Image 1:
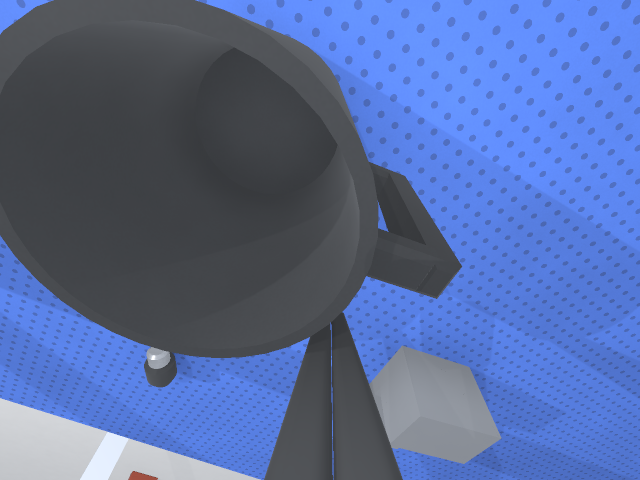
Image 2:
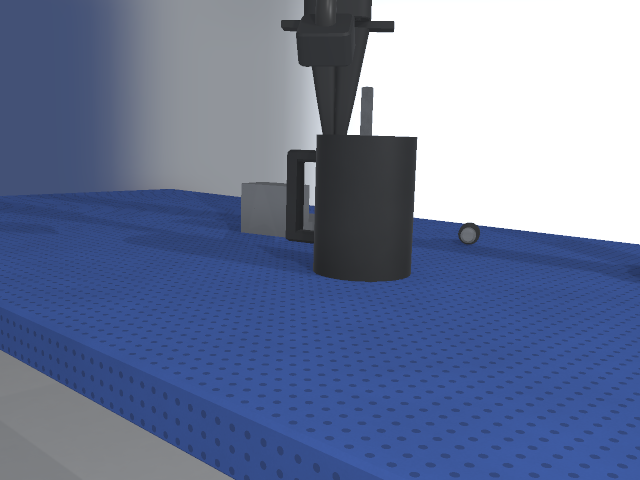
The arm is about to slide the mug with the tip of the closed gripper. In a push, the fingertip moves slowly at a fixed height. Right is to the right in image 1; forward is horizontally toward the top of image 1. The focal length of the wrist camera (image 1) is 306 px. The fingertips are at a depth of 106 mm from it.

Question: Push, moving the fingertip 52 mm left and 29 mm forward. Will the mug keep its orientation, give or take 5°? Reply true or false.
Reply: false

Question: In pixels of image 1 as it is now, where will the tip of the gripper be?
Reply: [161, 243]

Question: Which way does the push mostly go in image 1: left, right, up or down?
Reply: left

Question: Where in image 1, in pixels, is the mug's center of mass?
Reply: [266, 157]

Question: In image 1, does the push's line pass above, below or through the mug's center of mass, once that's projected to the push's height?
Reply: Below it
